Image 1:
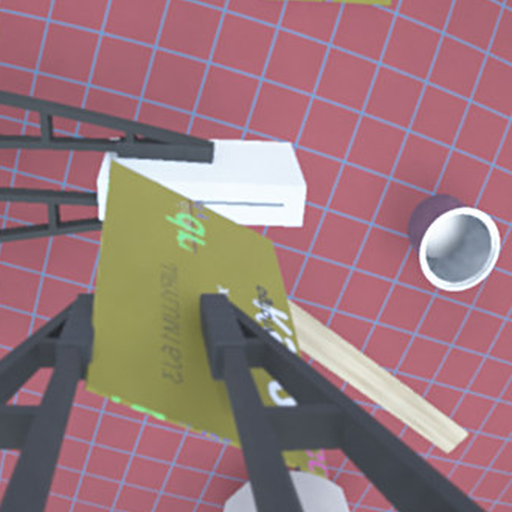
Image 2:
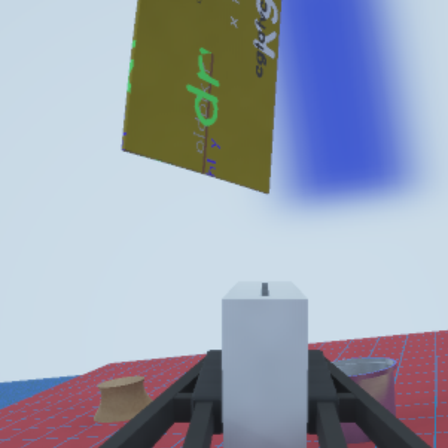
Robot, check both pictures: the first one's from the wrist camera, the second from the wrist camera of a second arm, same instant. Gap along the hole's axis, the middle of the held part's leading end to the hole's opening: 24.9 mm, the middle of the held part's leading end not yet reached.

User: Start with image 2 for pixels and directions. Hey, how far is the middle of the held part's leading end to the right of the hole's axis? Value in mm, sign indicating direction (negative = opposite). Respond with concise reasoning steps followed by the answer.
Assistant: Tip at [206, 175], hole at [264, 288]
Gap along the axis ≈ 24.9 mm
Pushed straight in, it lands at [207, 288]
Its miss has a component of 57.9 px left
Scale that way ≈ 4.55 px/mm
Offset = 57.9 / 4.55 = 12.7 mm
Answer: -12.7

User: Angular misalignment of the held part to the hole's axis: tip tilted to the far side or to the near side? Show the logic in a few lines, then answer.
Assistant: Tip at [206, 175]
30 mm back along its center line: [216, 47]
If it were straight, that would be at [207, 45]
The difference has a component of 2.2 px to the far side
At about 1.4 px/mm, that's 2.2 / 1.4 = 1.6 mm
Its rear end leans asin(1.6 / 30) = 3° that way, so its tip points to the near side
Answer: near side

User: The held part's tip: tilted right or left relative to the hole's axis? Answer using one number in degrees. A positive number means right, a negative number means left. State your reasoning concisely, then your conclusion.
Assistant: Tip at [206, 175]
30 mm back along its center line: [216, 47]
If it were straight, that would be at [207, 45]
The difference has a component of 8.6 px right
At about 4.49 px/mm, that's 8.6 / 4.49 = 1.9 mm
Its rear end leans asin(1.9 / 30) = 4° that way, so its tip points left
Answer: -4

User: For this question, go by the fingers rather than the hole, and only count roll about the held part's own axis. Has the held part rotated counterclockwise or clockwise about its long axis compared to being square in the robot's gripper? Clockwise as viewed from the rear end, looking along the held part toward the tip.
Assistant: clockwise

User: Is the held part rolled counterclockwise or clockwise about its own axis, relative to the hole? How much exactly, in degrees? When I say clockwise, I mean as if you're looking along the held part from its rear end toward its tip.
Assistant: 30° clockwise

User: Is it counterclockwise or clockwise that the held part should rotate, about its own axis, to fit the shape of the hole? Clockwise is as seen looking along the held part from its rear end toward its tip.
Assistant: counterclockwise

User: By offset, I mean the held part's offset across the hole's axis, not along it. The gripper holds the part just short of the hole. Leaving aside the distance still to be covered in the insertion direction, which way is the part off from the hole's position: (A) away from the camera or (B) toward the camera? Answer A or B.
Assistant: B

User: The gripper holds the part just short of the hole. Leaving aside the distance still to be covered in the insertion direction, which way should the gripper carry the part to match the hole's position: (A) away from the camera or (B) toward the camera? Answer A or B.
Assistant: A
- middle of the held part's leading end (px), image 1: [194, 201]
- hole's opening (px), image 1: [201, 202]
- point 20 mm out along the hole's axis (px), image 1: [202, 232]
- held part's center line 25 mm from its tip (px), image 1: [200, 250]
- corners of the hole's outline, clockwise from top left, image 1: [121, 198], [281, 203], [281, 207], [121, 202]
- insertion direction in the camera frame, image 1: [0.10, -0.57, 0.82]
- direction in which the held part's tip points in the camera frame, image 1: [0.04, -0.62, 0.79]
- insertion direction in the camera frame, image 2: [0.00, 0.99, 0.16]
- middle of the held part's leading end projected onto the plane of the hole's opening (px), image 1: [194, 167]

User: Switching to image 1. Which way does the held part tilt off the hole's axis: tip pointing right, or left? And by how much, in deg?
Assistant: 3° left

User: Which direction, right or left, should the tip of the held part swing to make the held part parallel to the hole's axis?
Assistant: right
